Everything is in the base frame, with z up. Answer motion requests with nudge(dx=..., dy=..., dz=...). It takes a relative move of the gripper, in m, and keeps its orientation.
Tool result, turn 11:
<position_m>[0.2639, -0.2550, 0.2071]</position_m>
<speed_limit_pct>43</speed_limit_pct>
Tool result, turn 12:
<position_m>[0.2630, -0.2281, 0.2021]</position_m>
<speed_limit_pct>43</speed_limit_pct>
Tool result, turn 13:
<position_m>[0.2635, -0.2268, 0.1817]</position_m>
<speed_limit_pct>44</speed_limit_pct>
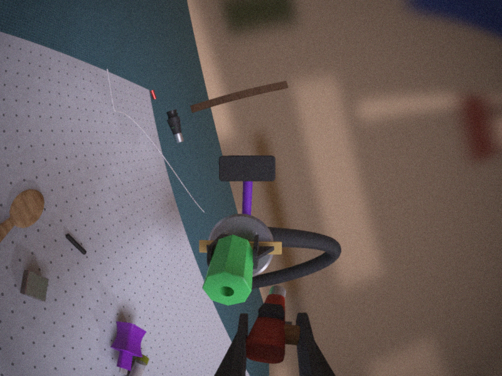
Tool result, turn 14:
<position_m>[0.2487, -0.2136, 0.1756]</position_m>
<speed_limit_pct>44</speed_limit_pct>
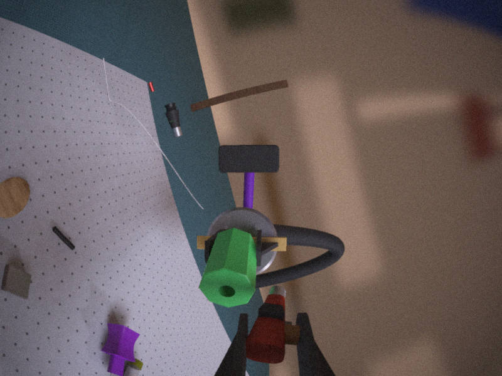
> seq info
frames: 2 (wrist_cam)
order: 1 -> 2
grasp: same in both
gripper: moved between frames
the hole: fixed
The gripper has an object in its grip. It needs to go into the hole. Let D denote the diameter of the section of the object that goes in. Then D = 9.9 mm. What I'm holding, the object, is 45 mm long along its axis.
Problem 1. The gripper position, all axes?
[0.2487, -0.2136, 0.1756]
